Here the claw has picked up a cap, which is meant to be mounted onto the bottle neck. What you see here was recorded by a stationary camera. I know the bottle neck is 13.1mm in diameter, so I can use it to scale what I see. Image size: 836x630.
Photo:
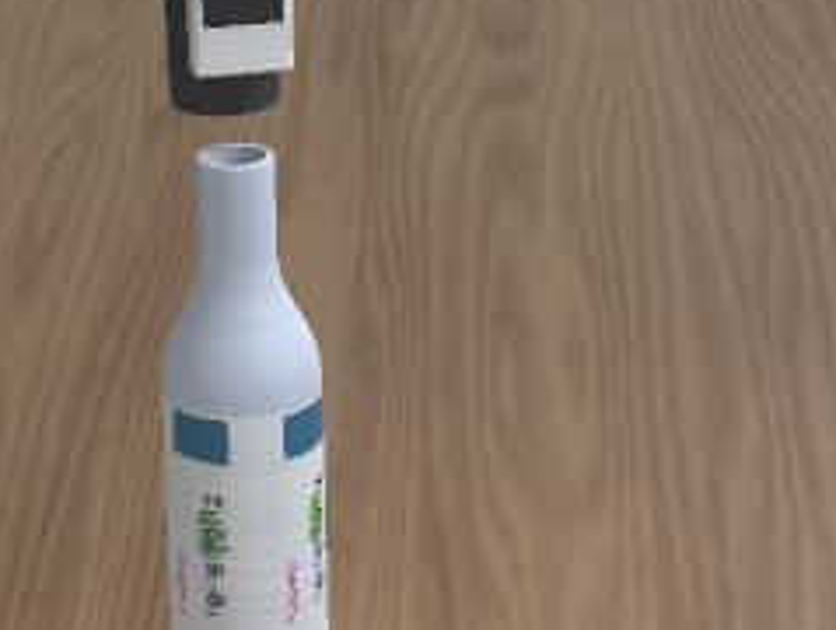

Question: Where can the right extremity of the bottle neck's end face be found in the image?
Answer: [273, 153]
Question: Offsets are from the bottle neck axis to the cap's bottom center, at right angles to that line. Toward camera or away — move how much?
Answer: 7 mm toward the camera.
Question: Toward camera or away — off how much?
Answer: 7 mm away from the camera.
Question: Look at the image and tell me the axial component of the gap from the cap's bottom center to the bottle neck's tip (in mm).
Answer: 7
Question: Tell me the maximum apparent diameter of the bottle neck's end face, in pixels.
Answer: 78
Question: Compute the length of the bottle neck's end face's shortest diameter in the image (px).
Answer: 26
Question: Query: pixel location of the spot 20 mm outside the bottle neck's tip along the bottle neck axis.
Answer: [231, 40]
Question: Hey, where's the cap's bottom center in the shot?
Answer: [225, 99]
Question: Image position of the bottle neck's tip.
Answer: [234, 154]
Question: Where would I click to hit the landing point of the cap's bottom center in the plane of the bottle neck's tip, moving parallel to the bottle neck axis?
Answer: [227, 140]
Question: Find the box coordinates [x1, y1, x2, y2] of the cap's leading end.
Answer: [170, 82, 281, 117]
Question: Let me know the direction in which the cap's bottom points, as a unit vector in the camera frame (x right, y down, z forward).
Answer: [0.07, 0.97, 0.25]
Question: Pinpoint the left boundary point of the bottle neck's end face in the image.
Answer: [195, 155]
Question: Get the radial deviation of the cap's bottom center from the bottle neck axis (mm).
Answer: 8
